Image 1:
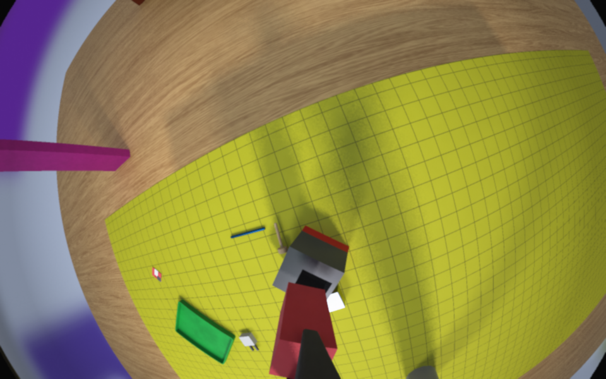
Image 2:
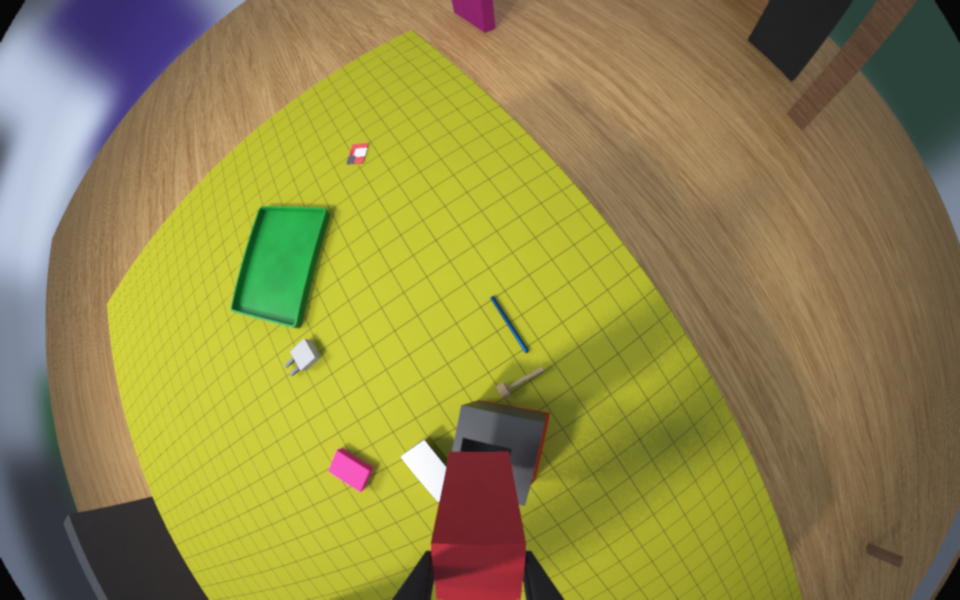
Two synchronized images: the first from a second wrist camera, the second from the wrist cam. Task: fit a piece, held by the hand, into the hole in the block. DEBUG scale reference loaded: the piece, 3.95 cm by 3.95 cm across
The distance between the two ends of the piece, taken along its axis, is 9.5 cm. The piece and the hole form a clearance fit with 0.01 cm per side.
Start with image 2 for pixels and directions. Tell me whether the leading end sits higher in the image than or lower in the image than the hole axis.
higher
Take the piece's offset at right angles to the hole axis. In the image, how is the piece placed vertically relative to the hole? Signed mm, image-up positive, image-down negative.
+2.5 mm
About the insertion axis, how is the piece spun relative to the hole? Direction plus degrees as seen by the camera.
CCW 10°
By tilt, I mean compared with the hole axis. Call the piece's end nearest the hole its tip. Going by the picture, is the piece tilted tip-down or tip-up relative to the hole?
tip-up
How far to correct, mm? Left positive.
6.0 mm
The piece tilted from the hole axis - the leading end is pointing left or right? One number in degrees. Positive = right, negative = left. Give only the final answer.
-13
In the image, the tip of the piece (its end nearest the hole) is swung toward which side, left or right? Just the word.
left
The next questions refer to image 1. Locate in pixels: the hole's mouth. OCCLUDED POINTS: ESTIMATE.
(310, 287)
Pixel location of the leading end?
(302, 301)
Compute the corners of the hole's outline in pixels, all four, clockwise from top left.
(302, 269), (332, 283), (318, 304), (290, 291)
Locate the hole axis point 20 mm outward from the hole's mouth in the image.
(306, 297)
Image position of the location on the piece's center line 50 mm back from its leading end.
(301, 328)
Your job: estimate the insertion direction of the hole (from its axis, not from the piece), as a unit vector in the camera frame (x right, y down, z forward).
[0.26, -0.17, 0.95]
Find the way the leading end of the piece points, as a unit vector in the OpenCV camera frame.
[0.00, 0.00, 1.00]
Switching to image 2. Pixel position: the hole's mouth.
(482, 466)
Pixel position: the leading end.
(479, 476)
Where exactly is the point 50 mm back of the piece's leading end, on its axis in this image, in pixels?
(478, 519)
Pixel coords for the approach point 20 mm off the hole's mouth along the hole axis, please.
(476, 473)
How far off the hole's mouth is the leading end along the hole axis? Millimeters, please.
36.4 mm
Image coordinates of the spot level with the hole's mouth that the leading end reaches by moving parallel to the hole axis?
(489, 463)
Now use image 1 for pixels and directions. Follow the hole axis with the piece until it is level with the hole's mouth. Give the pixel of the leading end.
(310, 283)
